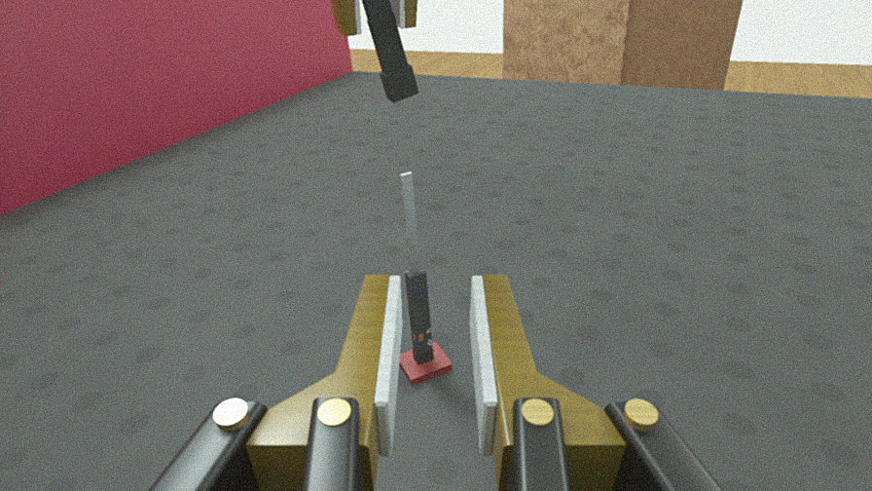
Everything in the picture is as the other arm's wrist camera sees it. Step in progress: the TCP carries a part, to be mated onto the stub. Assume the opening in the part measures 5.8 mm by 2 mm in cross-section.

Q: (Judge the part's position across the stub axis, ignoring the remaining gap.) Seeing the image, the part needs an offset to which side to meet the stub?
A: The left
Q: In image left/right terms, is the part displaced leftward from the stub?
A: No
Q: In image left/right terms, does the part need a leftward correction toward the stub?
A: Yes
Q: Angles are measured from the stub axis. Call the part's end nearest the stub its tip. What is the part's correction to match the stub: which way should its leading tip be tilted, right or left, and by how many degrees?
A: Left, 11 degrees
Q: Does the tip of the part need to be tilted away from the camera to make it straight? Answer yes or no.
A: no
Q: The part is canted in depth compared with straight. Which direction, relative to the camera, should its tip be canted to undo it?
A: Toward the camera
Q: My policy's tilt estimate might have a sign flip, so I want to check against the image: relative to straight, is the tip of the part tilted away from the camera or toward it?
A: The tip is tilted away from the camera.
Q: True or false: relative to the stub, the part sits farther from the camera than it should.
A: True
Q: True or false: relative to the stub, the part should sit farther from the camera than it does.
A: False
